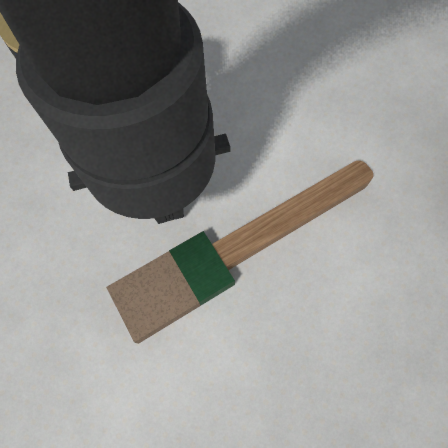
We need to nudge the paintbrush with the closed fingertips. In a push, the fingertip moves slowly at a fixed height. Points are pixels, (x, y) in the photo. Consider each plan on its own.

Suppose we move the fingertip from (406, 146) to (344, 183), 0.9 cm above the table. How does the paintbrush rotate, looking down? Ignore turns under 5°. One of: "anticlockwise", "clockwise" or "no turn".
no turn

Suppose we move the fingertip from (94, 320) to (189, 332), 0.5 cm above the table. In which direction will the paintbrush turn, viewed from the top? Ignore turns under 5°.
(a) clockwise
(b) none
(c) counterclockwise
c

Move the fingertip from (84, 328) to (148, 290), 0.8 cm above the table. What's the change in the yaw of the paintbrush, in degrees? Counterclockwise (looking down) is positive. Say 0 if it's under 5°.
0

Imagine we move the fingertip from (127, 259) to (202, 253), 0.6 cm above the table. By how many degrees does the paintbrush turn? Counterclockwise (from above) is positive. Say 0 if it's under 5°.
12

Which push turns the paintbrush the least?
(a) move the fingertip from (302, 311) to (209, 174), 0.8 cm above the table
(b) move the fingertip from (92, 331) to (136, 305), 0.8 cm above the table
(b)

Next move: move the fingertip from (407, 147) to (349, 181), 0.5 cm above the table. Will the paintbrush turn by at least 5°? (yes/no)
no
